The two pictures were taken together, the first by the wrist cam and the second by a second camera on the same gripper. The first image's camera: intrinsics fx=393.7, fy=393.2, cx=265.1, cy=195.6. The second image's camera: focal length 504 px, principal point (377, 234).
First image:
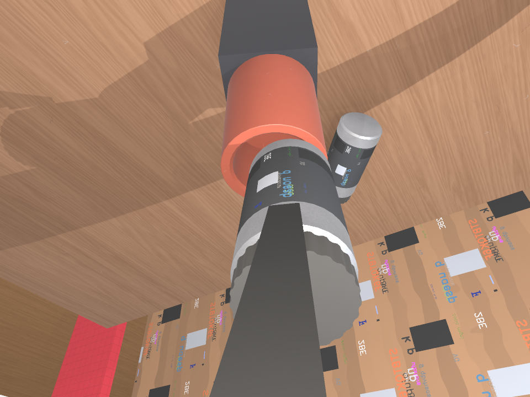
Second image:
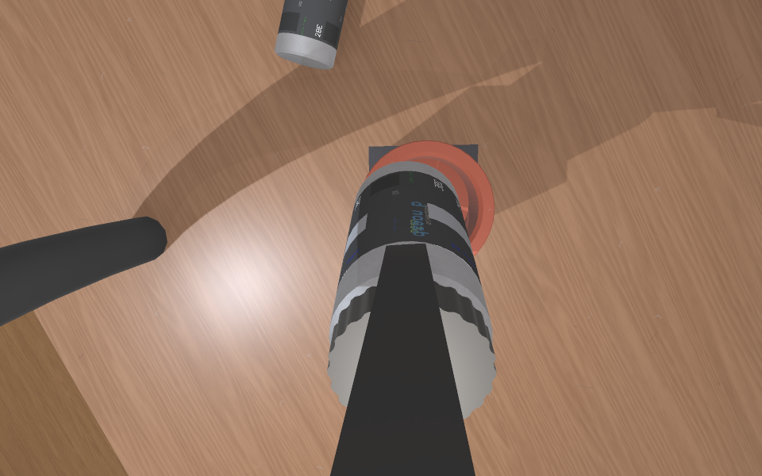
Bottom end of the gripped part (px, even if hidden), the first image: (289, 176)
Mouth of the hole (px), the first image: (274, 168)
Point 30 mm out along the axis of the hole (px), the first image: (275, 204)
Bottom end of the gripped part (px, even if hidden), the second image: (406, 209)
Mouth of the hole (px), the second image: (425, 209)
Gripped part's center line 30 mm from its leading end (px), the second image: (407, 239)
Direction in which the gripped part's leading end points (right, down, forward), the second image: [0.04, -0.45, 0.89]
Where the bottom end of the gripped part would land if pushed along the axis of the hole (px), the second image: (406, 208)
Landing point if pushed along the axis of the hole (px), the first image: (289, 167)
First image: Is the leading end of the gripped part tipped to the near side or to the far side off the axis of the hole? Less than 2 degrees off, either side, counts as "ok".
Far side
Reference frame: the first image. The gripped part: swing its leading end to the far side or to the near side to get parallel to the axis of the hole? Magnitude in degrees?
Near side, 20 degrees
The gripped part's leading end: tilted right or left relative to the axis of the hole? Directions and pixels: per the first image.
Right
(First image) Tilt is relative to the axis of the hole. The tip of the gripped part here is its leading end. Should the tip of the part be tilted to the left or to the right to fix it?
The tip should be tilted to the left.
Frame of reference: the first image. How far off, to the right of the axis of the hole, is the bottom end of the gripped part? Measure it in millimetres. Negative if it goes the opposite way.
9.2
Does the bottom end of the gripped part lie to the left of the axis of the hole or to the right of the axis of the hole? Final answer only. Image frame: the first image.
Right
